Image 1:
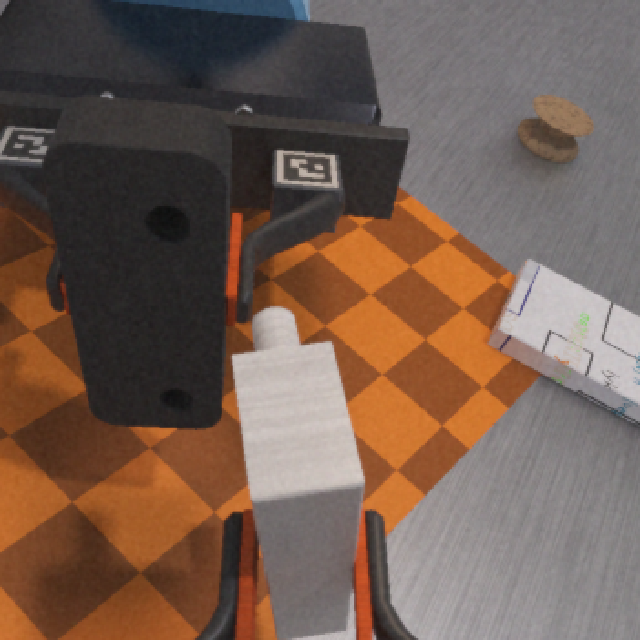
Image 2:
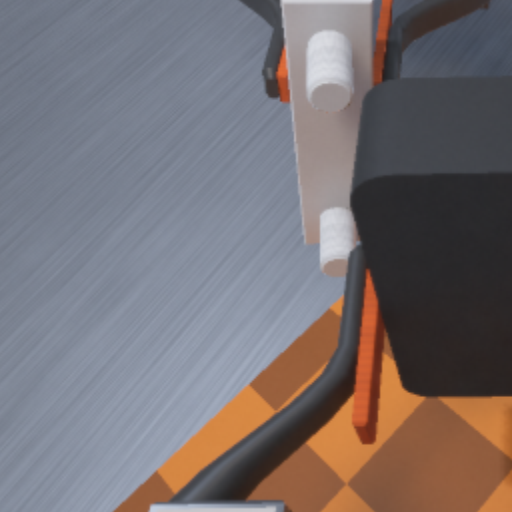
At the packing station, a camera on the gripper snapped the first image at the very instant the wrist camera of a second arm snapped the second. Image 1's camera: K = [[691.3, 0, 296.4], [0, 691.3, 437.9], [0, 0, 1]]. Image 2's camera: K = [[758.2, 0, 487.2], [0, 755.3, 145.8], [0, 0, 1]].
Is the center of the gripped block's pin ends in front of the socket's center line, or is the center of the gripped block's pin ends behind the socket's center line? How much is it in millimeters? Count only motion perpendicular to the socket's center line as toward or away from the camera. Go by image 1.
behind, 5.6 mm
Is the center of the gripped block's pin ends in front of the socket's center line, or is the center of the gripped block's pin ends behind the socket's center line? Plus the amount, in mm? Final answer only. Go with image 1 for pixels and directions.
behind, 5.6 mm
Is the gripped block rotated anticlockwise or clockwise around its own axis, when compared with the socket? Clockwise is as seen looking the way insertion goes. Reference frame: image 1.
anticlockwise
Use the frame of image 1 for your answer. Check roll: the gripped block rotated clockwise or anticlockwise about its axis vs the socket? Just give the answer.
anticlockwise
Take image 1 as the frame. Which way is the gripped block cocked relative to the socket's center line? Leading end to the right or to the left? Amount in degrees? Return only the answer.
left, 9°
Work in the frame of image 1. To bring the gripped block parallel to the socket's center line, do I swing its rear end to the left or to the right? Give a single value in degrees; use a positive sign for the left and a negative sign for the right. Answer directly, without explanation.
+9
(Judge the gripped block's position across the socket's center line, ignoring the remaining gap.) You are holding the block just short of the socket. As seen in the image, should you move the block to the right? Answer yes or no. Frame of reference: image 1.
No
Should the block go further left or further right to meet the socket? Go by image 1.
left
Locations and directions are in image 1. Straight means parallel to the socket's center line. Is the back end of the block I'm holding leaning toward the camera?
No.
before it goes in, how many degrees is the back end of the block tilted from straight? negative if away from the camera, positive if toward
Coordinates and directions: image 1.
-5°
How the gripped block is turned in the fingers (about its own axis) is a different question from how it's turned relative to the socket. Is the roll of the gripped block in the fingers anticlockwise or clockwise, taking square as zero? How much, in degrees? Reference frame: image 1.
0°
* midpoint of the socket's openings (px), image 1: (172, 324)
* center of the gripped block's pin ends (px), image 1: (279, 398)
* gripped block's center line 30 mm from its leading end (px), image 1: (302, 531)
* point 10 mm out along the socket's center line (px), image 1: (167, 359)
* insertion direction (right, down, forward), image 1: [-0.01, -0.78, 0.63]
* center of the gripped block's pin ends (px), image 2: (334, 192)
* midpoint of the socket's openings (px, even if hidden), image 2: (451, 231)
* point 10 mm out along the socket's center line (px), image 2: (452, 184)
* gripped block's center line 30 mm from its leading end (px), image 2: (332, 89)
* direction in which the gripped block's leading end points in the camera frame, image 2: [0.16, 0.70, -0.69]
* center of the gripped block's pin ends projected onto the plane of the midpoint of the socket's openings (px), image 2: (326, 252)
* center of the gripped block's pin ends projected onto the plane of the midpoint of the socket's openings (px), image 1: (279, 353)
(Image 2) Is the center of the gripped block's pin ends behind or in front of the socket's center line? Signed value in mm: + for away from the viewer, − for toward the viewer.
+9.9
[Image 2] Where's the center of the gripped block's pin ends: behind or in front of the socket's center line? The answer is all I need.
behind
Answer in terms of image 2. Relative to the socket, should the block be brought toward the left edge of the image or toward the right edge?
It should be brought toward the right edge.
